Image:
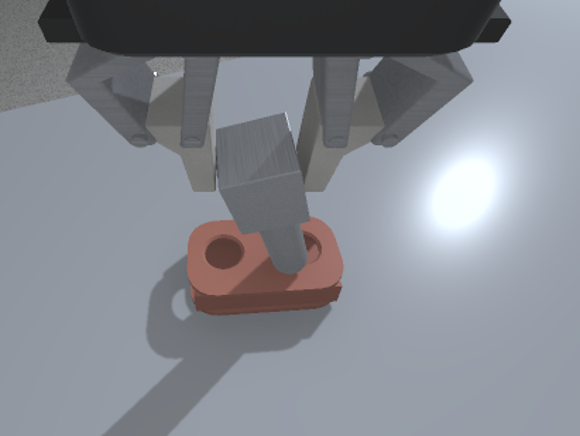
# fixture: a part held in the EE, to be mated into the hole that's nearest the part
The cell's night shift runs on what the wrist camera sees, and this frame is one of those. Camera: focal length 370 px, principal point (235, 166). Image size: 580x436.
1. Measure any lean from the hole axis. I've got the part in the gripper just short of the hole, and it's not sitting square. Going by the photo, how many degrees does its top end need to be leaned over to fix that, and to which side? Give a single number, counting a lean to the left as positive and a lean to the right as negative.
-11°

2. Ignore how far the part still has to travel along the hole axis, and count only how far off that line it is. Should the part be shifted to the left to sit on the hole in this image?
No

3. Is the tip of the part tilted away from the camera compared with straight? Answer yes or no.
yes

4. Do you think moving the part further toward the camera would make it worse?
Yes

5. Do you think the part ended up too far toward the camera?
Yes

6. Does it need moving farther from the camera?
Yes.
